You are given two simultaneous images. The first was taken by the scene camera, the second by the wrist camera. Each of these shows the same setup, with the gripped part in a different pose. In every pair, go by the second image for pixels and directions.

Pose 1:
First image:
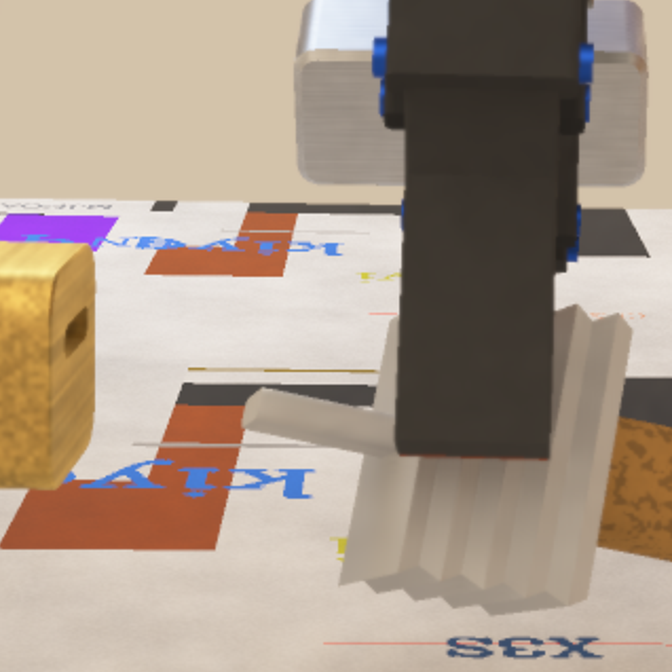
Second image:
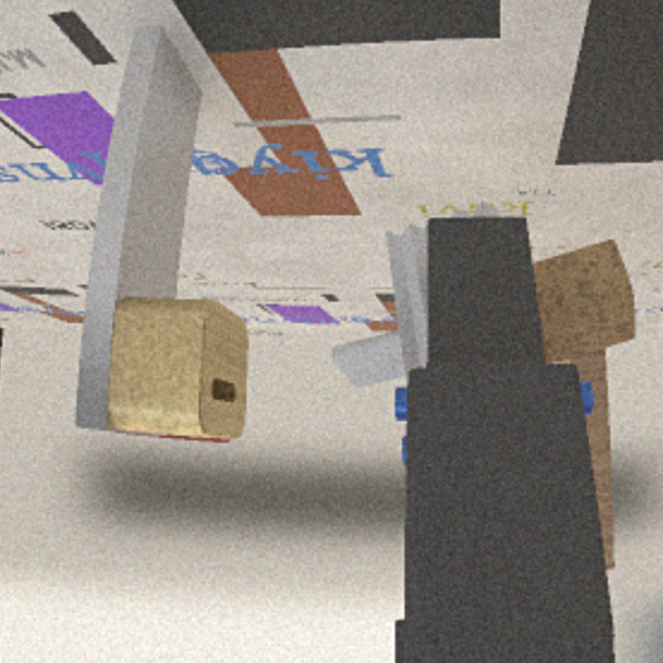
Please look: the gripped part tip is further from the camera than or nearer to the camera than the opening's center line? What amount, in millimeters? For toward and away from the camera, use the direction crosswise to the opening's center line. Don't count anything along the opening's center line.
Further, 11 mm
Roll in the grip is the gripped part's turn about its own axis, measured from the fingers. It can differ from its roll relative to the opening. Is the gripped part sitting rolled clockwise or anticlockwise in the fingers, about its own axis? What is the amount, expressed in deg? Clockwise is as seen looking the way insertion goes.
Anticlockwise, 2°
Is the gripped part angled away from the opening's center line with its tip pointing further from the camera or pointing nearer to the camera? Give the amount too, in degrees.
Further, 9°
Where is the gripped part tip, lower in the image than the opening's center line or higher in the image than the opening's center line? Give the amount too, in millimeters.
Higher, 6 mm

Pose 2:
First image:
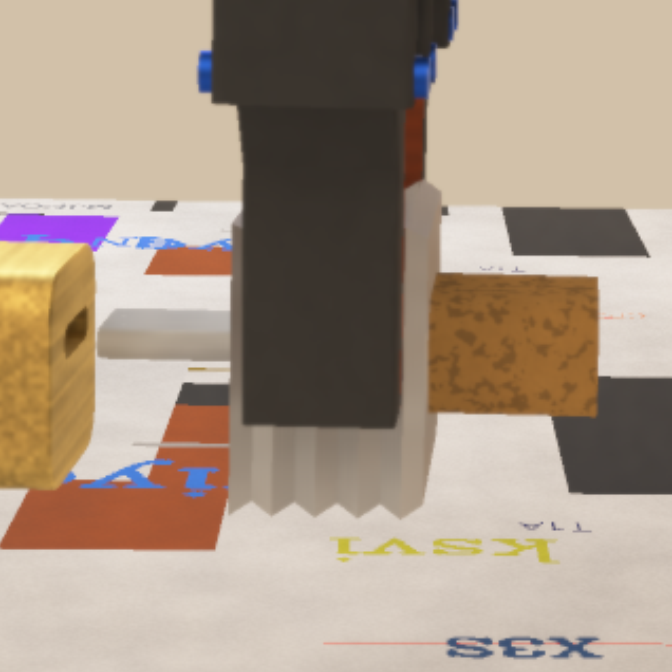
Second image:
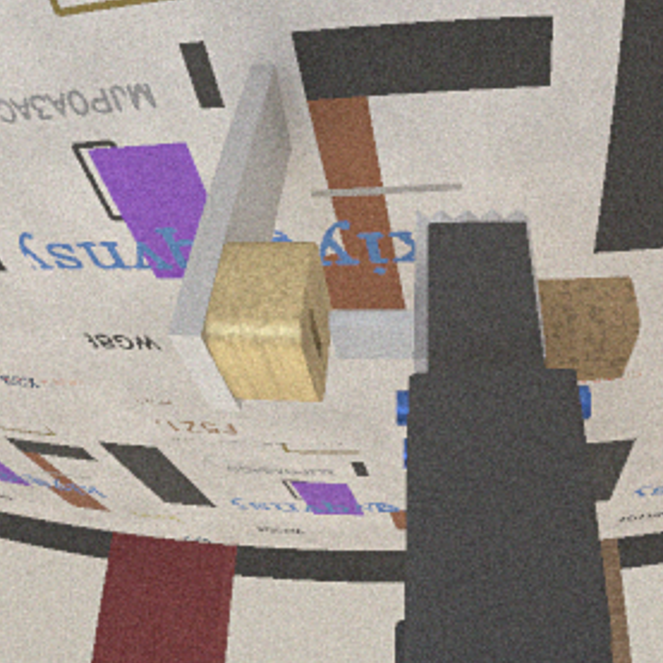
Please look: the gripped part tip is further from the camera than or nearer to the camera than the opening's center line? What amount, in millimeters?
0 mm
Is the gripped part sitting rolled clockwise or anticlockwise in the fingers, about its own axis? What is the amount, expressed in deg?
0°
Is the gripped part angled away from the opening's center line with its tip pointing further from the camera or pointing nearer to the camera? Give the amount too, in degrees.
0°
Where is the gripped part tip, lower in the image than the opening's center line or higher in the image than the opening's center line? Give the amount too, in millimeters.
0 mm

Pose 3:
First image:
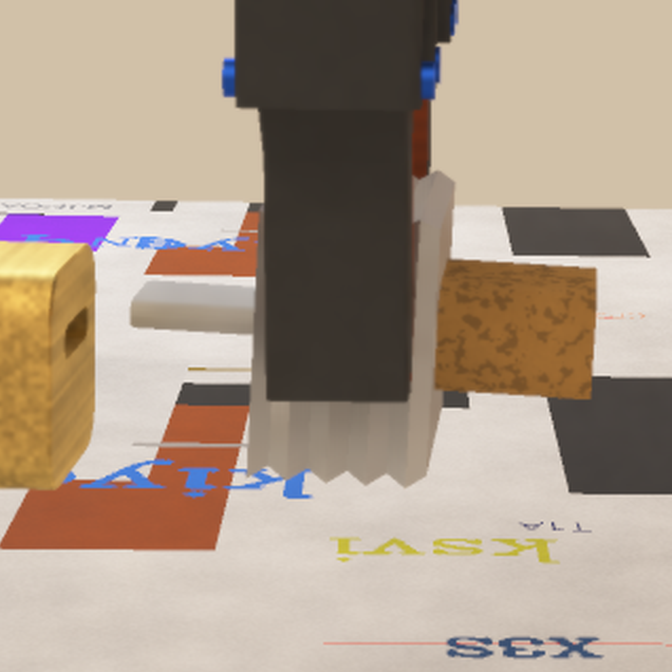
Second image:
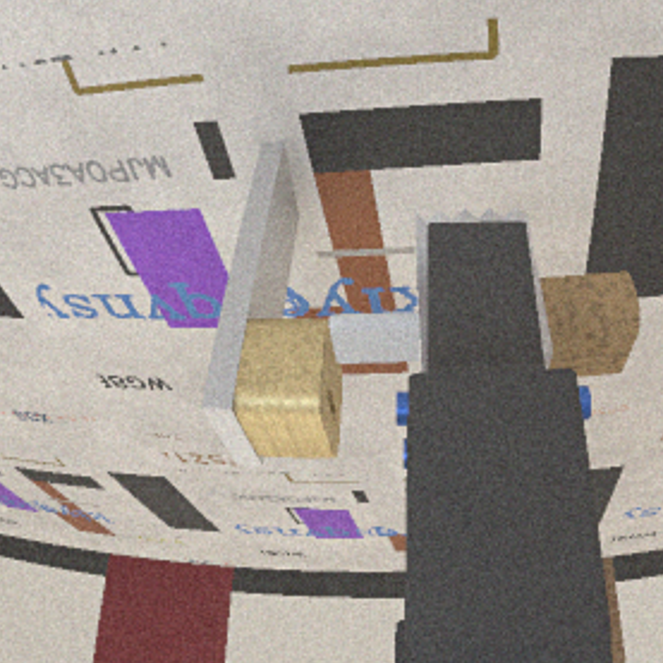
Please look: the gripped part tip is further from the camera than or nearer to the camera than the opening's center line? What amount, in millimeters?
Nearer, 21 mm
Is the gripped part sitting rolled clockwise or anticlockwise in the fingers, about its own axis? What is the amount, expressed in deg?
0°
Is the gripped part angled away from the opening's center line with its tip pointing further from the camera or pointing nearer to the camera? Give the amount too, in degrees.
Nearer, 2°
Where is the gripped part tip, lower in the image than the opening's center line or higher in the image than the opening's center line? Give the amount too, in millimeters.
Higher, 14 mm

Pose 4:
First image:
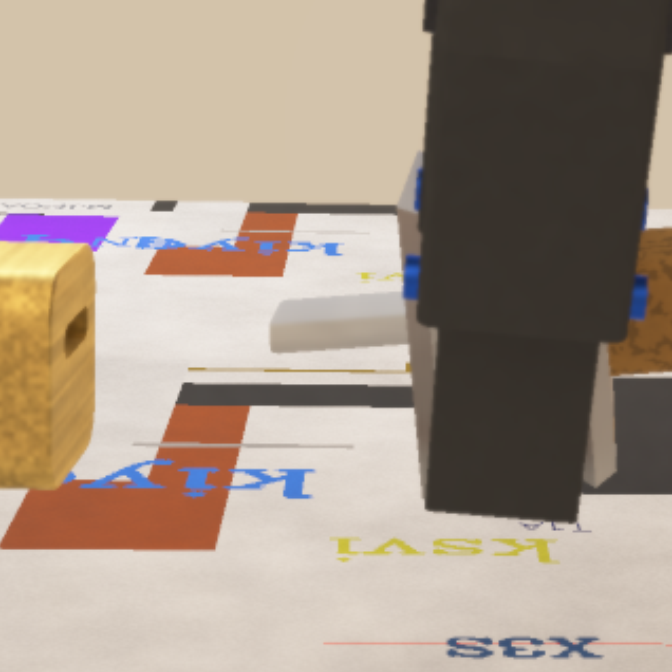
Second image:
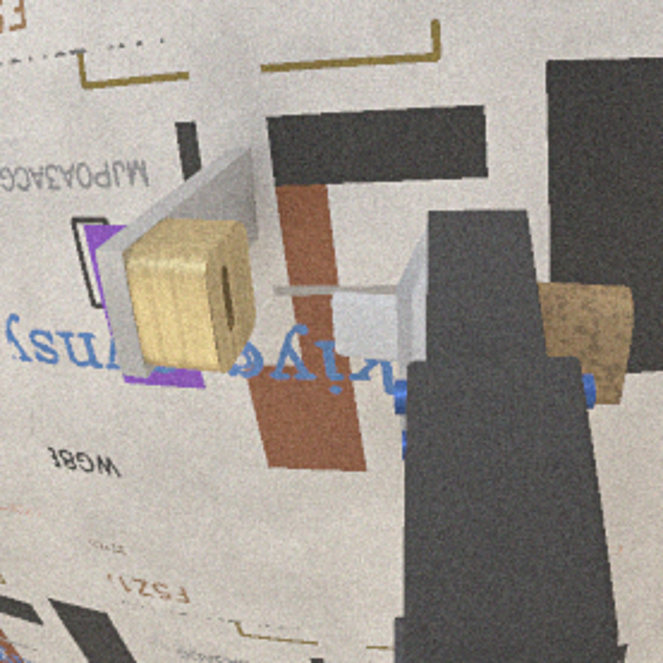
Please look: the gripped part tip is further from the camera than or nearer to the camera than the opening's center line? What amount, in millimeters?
0 mm
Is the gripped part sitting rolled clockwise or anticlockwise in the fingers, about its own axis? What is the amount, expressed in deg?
Clockwise, 25°
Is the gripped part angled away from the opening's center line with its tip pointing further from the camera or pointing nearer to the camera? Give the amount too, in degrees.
Further, 5°
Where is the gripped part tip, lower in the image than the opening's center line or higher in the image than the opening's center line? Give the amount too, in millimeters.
Lower, 4 mm

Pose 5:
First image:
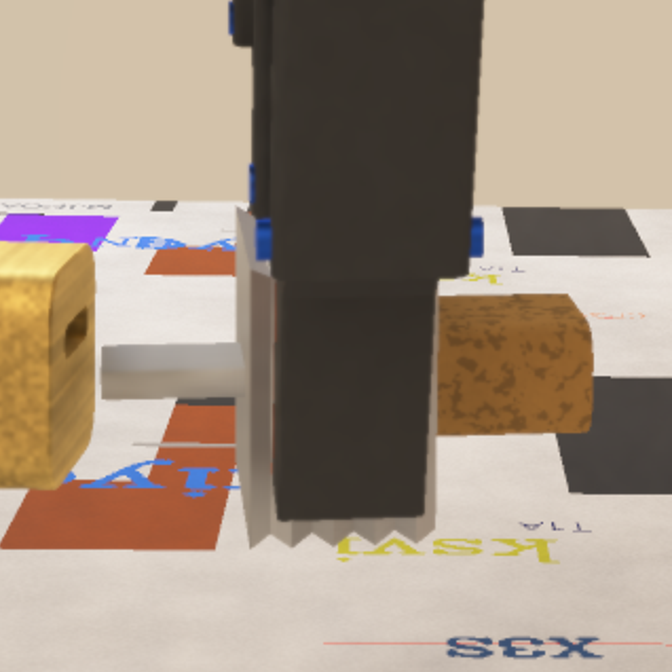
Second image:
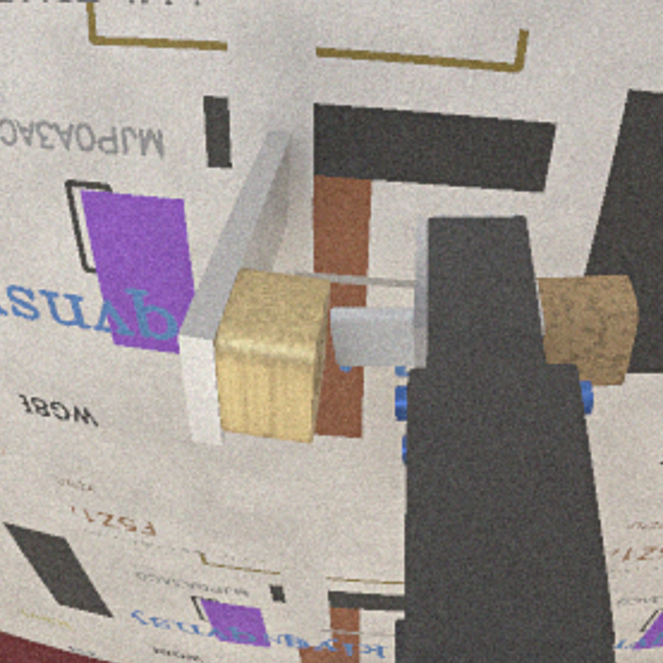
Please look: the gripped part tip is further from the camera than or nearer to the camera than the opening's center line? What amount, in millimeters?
Further, 1 mm
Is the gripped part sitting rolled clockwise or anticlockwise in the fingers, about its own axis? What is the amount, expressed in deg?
Clockwise, 13°
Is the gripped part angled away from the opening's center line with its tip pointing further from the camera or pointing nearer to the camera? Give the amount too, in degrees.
Further, 7°
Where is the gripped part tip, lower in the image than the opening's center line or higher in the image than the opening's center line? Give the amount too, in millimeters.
Higher, 7 mm

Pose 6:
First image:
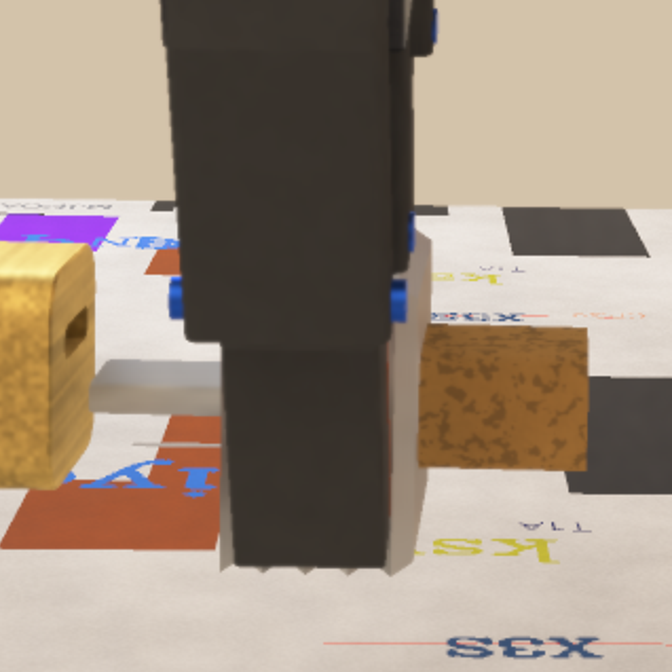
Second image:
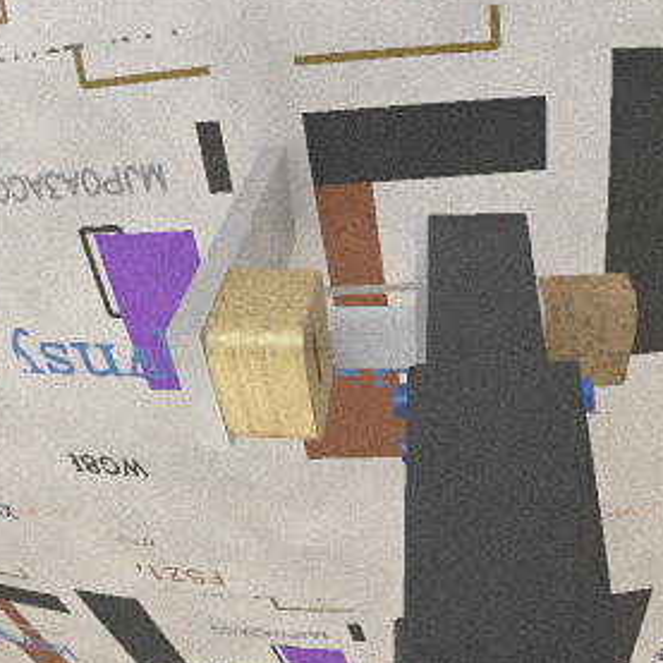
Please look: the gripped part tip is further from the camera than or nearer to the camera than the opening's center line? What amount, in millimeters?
Further, 5 mm
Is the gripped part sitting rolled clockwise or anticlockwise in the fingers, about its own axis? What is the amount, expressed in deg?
Clockwise, 18°
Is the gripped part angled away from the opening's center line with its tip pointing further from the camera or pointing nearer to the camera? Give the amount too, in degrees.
0°
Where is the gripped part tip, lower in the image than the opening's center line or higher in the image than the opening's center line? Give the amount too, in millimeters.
Higher, 5 mm
